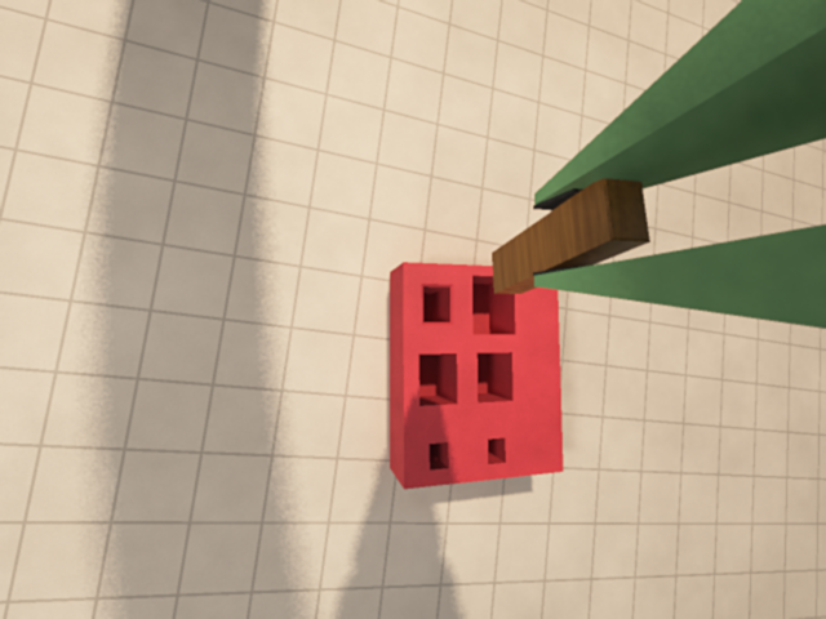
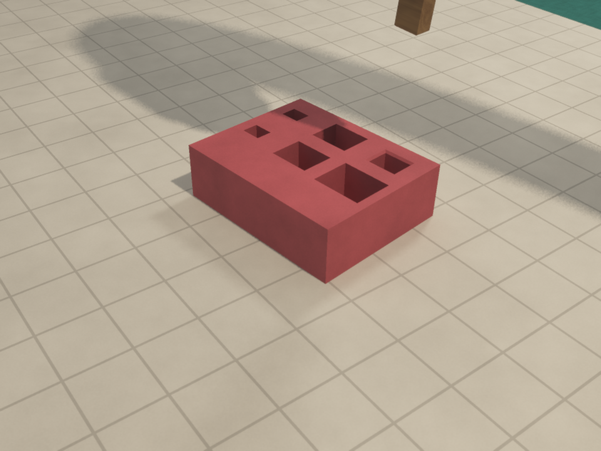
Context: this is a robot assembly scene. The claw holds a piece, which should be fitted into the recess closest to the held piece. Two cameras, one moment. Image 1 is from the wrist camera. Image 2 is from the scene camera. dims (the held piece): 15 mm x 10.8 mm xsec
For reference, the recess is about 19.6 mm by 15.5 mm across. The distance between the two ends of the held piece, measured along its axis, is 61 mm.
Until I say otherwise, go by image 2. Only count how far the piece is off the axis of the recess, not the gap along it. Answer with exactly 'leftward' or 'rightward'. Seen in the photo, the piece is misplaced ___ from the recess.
rightward
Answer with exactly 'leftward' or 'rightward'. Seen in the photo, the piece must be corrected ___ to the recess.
leftward
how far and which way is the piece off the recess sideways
4 mm right
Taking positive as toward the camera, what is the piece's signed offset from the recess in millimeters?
+3 mm
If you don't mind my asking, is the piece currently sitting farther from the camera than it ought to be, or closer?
closer
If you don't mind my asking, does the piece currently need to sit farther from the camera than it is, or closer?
farther
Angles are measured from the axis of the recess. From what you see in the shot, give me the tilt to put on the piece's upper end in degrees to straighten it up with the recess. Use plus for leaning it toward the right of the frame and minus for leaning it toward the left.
-5°
